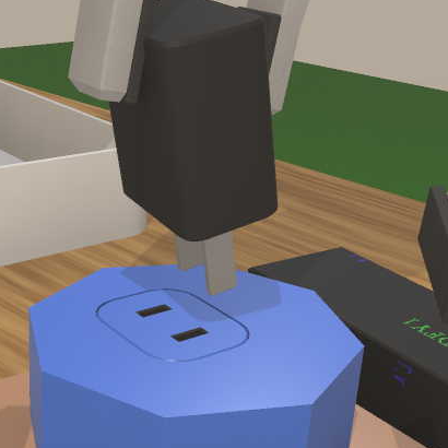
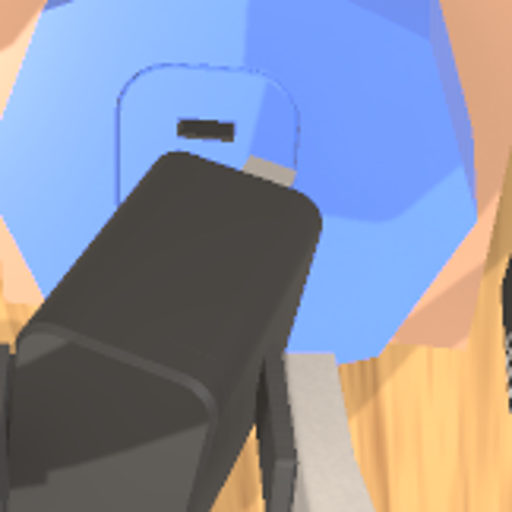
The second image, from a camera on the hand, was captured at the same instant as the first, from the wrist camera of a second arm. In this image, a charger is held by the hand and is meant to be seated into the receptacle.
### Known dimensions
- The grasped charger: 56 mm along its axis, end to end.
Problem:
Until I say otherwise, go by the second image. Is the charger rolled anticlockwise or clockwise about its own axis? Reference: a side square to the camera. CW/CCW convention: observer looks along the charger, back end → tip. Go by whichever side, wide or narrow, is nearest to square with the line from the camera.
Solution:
Anticlockwise
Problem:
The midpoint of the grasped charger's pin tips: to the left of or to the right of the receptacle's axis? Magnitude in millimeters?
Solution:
Right, 8.8 mm
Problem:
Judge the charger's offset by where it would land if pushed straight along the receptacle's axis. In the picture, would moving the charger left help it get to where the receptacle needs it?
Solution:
Yes
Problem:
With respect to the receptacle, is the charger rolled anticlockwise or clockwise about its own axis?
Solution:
Clockwise
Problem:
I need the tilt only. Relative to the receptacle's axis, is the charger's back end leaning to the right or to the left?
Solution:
Left
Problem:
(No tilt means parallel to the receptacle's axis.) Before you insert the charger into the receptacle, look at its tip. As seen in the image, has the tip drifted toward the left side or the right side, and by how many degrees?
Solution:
The right side, 12 degrees
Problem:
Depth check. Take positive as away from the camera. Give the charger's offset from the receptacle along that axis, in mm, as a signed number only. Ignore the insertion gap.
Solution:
-1.4
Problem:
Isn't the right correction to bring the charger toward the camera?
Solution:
No
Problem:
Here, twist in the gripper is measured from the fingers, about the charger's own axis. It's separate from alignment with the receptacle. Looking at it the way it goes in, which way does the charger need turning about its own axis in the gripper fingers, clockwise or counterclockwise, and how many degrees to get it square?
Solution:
9° counterclockwise
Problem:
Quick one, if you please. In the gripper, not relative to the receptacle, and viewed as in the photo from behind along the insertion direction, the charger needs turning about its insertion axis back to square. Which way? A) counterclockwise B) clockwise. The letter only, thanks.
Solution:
A
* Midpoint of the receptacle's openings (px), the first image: (171, 322)
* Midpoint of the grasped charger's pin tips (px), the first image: (207, 278)
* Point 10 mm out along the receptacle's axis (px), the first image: (173, 278)
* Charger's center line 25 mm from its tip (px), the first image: (194, 170)
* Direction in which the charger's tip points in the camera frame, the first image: [0.12, 0.87, 0.48]
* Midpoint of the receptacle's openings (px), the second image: (204, 171)
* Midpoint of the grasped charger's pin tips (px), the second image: (262, 207)
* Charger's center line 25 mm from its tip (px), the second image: (198, 308)
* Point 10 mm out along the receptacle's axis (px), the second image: (194, 209)
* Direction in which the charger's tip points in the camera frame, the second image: [0.38, -0.61, 0.69]
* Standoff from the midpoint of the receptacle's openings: 8.0 mm
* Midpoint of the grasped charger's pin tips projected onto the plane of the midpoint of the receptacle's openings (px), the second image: (268, 177)
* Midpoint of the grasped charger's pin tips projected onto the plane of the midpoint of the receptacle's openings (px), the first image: (204, 312)
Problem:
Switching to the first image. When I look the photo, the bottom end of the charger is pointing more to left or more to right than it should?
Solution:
right
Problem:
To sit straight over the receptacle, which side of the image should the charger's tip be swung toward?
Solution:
Left
